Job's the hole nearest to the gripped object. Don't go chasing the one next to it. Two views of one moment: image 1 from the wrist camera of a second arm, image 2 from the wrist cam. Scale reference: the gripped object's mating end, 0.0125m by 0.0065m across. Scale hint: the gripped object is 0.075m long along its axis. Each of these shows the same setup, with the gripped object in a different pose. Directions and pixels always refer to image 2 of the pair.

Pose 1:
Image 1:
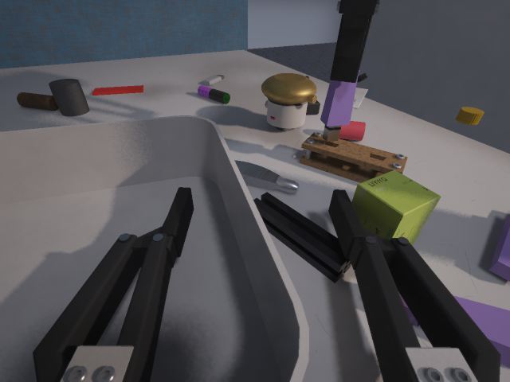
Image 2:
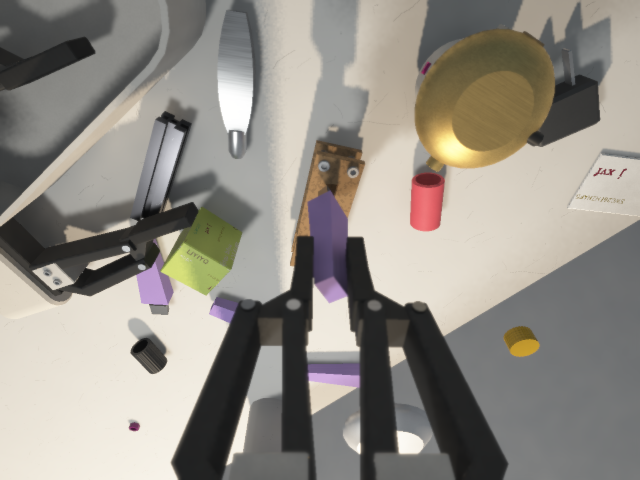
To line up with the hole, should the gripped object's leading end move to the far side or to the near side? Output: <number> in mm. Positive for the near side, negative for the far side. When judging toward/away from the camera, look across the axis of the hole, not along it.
-1

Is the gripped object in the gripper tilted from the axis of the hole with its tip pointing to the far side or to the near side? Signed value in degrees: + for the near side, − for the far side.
0

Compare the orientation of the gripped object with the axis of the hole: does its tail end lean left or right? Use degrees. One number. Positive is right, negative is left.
0
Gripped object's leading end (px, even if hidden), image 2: (327, 195)
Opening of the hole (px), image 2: (330, 193)
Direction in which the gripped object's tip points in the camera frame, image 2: [0.00, -0.59, 0.81]

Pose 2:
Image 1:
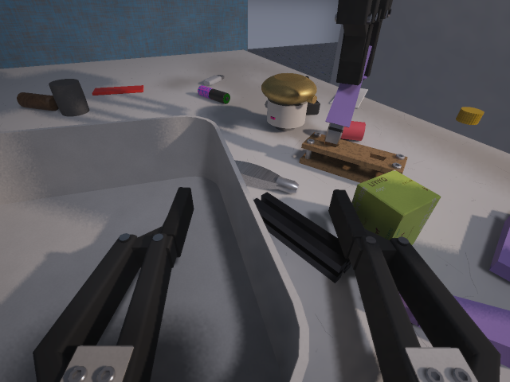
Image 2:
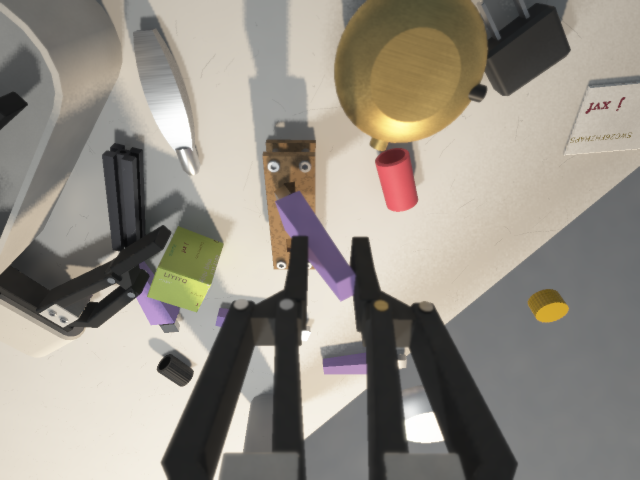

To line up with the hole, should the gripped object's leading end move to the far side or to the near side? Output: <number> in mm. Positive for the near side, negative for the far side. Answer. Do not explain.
1

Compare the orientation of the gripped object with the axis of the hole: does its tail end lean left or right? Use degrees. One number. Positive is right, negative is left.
24
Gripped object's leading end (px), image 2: (281, 196)
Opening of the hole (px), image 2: (289, 191)
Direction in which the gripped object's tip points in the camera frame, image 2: [-0.43, -0.57, 0.70]

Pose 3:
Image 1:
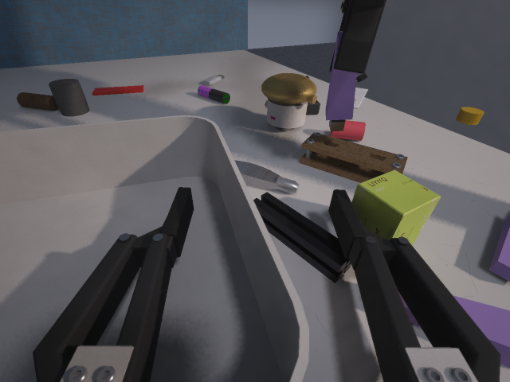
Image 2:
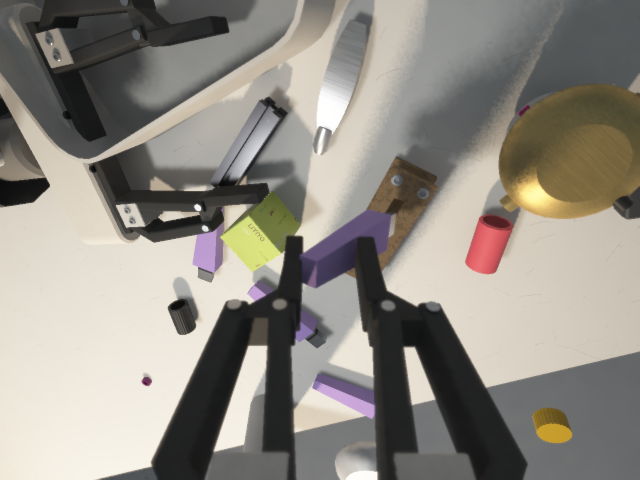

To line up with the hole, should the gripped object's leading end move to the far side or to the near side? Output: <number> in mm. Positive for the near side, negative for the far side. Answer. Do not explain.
2

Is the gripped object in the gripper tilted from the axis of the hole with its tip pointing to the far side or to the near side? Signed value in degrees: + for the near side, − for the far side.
-6

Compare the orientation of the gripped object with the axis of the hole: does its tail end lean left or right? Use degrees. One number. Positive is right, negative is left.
-21
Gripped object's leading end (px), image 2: (390, 221)
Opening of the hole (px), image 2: (395, 208)
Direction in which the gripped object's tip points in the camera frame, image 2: [0.58, -0.30, 0.76]
